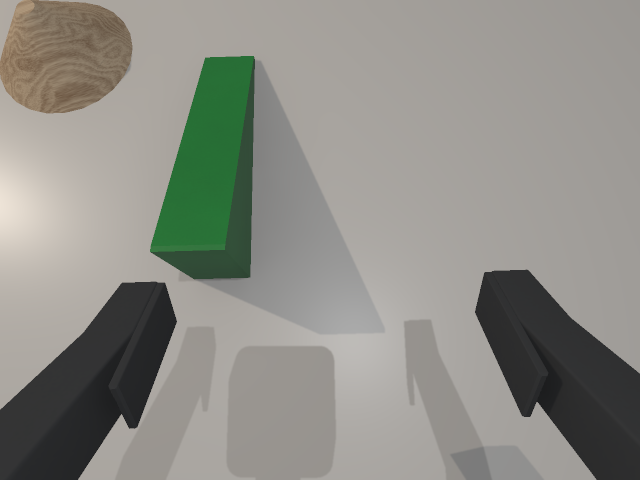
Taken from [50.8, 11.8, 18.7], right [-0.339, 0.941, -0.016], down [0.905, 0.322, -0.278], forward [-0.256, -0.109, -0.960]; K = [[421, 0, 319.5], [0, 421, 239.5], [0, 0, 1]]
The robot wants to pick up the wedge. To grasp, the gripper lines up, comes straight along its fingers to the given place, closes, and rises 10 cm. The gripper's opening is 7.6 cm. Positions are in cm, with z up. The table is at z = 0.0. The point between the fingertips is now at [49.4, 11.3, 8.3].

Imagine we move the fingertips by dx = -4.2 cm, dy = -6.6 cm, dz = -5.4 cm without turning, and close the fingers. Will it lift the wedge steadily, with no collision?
Yes

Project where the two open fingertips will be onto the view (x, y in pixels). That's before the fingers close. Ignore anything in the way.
[118, 170] and [302, 164]
